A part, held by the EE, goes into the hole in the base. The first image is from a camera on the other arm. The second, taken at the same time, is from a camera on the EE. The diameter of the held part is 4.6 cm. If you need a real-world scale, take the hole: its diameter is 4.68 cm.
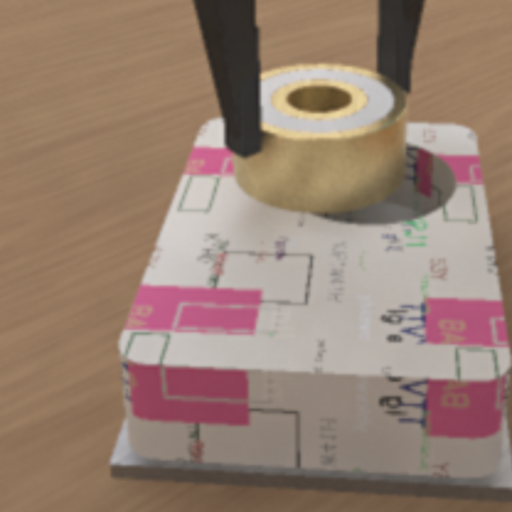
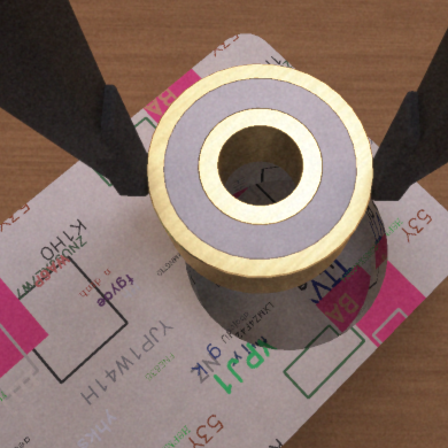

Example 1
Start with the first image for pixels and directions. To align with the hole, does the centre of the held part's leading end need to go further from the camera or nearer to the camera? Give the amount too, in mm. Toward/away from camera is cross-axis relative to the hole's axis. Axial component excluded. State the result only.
4.4 mm nearer
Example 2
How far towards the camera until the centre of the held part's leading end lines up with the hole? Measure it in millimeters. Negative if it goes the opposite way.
+4.4
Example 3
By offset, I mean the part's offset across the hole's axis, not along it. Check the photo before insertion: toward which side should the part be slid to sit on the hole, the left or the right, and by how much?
The right, 12.7 mm
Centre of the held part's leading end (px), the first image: (319, 168)
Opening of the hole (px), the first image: (367, 177)
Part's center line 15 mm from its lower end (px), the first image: (319, 118)
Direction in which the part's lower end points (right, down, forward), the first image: [0.01, 0.91, 0.41]
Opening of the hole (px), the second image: (286, 246)
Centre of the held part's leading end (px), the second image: (259, 196)
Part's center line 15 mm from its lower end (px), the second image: (260, 174)
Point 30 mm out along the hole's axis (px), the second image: (294, 209)
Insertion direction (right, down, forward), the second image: [-0.02, 0.27, 0.96]
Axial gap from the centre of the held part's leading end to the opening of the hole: 0.1 mm
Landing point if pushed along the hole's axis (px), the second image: (259, 196)
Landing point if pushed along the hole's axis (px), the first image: (319, 169)
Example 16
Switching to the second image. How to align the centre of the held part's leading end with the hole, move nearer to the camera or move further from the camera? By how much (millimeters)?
11.3 mm nearer
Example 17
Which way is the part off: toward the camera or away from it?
Away from the camera, 11.3 mm.
